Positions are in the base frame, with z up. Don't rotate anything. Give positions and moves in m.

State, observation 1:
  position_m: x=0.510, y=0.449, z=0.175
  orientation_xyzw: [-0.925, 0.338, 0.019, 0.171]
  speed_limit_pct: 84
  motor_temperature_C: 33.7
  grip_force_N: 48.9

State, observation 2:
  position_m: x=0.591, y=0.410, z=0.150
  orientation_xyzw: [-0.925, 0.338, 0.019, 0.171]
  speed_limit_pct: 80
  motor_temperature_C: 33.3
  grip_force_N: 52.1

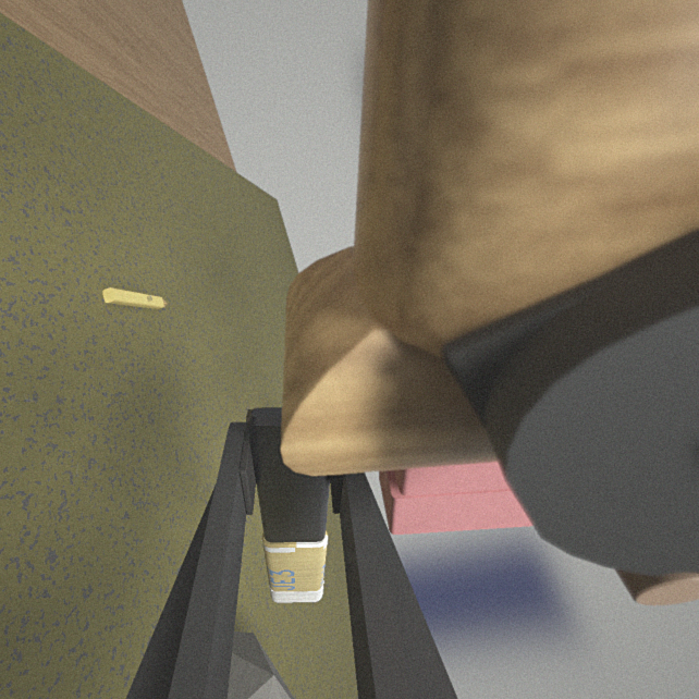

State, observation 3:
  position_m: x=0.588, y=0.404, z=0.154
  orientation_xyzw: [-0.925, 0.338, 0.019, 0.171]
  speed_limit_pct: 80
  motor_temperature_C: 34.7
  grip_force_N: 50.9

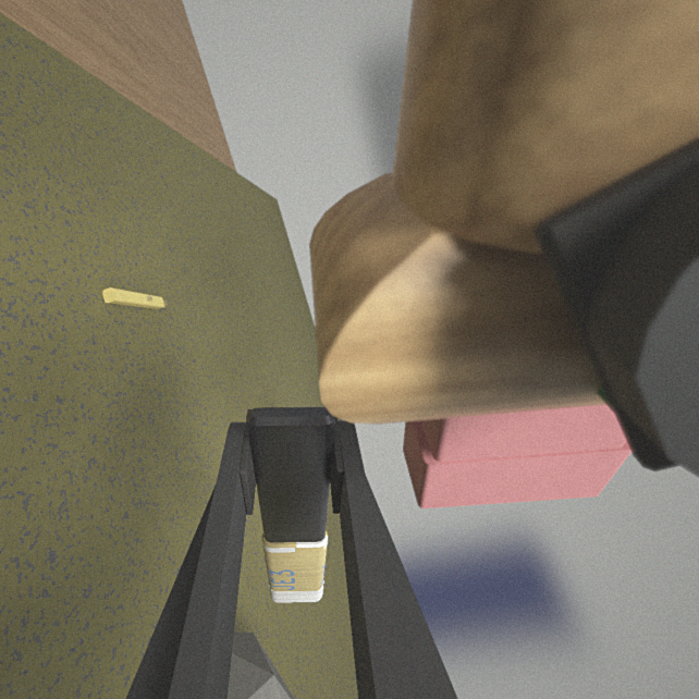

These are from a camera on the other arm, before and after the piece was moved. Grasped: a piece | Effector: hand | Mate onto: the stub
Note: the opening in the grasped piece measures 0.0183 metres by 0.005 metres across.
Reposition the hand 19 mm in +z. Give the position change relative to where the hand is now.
x=0.000, y=0.000, z=0.019
